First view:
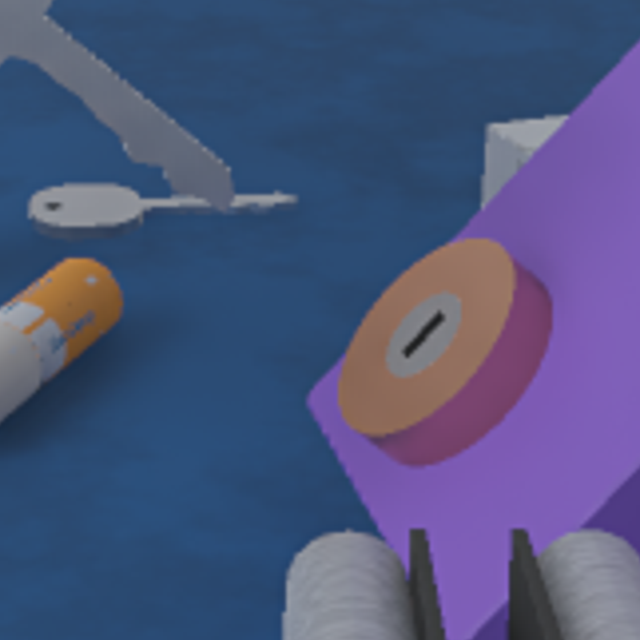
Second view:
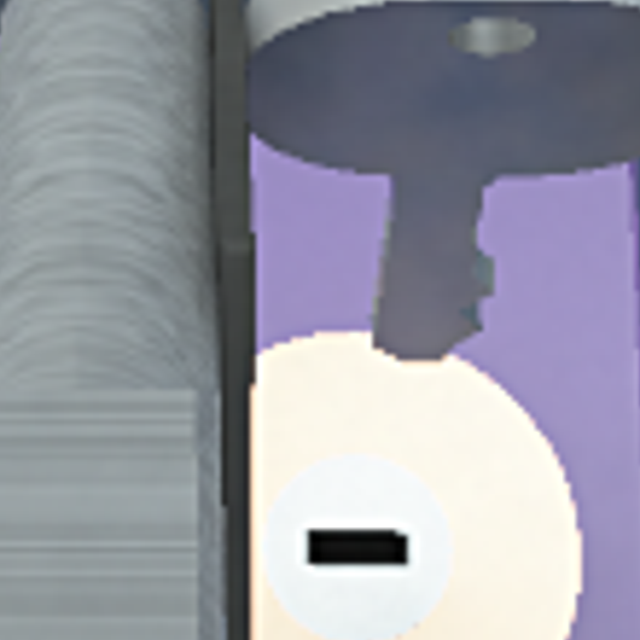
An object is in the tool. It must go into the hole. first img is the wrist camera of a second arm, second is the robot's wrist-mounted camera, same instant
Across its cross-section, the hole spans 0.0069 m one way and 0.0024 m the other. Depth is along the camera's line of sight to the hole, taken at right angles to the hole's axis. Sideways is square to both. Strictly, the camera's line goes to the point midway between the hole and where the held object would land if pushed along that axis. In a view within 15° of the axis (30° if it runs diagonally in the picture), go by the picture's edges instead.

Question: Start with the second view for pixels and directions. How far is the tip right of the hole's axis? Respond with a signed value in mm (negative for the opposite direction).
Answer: 2
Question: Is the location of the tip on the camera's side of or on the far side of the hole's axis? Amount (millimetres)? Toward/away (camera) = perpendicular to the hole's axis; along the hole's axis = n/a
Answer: far side, 3 mm
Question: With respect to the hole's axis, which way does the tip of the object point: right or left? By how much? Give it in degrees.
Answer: 0°
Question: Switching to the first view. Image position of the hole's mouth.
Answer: (423, 334)
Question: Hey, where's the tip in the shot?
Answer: (227, 203)
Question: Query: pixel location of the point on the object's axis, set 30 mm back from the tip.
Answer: (32, 44)
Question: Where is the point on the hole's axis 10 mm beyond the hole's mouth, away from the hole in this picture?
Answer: (369, 289)
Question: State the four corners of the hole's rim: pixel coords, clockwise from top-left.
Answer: (440, 310), (446, 318), (407, 359), (401, 350)
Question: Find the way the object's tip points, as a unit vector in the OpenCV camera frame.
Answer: [0.69, 0.55, 0.47]
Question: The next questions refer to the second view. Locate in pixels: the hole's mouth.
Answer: (357, 548)
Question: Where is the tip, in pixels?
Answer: (424, 349)
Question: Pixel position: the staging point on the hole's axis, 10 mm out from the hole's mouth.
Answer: (364, 506)
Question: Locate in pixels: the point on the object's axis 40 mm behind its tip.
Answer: (475, 85)
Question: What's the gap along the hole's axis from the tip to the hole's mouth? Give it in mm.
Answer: 33 mm
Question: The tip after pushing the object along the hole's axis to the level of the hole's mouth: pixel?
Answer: (393, 505)
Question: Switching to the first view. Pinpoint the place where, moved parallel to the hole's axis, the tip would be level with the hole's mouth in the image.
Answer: (417, 358)
